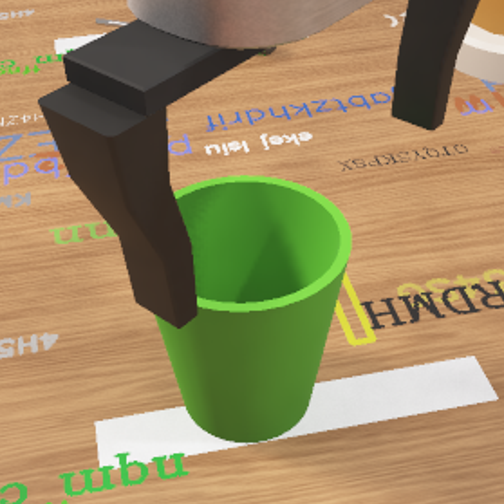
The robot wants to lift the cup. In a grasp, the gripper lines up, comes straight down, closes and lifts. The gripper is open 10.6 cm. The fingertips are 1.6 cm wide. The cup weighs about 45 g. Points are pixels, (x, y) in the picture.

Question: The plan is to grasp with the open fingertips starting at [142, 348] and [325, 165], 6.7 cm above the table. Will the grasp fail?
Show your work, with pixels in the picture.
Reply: Way in: clear.
The fingers overlap it by 0.6 cm from their tips.
Width at the pads: 6.6 cm
Once gripped, the pads press on it head-on.
Weight: about 45 g
Center of mass: [245, 326], 0.2 cm horizontally from the middle of where it's gripped
The pads can hold that.
Answer: No.
